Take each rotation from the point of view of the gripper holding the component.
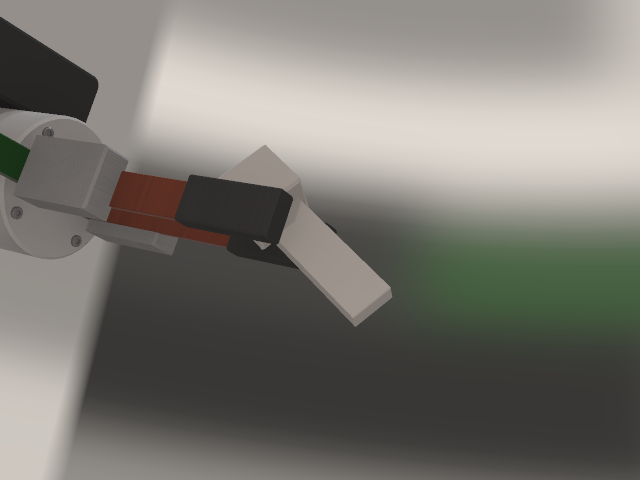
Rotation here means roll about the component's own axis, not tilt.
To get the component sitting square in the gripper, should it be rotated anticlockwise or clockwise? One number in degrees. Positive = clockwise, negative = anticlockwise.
20.4
